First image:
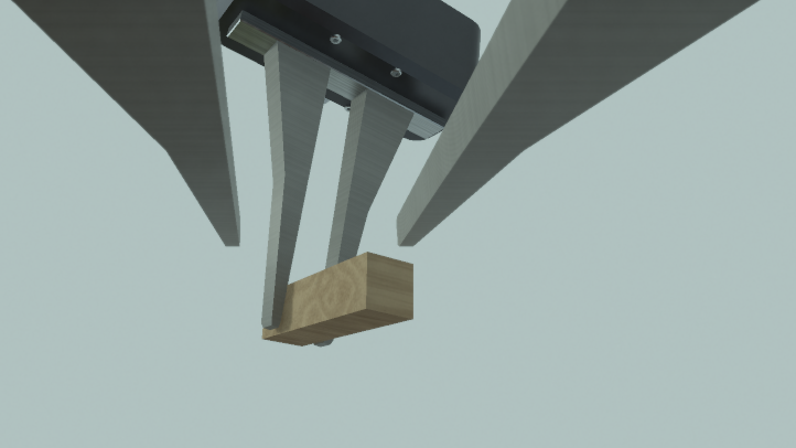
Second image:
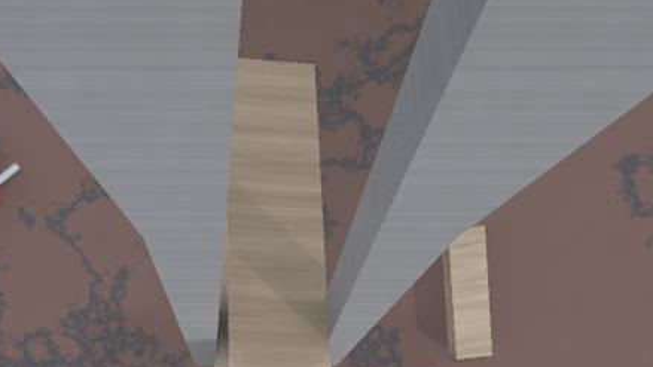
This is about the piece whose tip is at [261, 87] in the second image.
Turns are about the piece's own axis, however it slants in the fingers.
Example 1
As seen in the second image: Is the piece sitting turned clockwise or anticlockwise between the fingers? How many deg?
Clockwise, 7 deg
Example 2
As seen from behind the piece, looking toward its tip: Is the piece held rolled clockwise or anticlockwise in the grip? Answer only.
Clockwise
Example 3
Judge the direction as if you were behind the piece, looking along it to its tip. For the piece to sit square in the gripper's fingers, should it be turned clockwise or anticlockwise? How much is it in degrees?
Anticlockwise, 7 deg
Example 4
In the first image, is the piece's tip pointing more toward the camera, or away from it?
Toward
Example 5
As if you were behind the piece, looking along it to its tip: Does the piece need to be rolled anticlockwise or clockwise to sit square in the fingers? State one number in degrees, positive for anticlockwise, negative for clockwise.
7
